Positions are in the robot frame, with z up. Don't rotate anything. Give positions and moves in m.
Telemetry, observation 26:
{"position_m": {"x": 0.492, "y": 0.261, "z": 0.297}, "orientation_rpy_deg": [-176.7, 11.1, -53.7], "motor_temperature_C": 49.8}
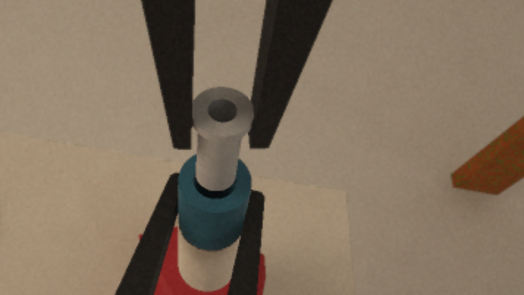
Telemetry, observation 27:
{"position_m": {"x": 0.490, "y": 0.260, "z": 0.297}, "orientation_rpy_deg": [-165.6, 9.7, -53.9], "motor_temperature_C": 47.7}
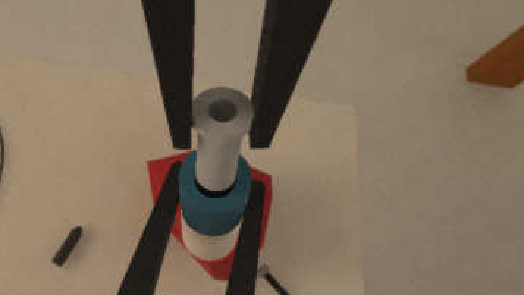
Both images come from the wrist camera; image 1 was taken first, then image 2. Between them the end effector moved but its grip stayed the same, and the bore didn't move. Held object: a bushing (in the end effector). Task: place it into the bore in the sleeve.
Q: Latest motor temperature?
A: 47.7 C
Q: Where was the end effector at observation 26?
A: {"x": 0.492, "y": 0.261, "z": 0.297}
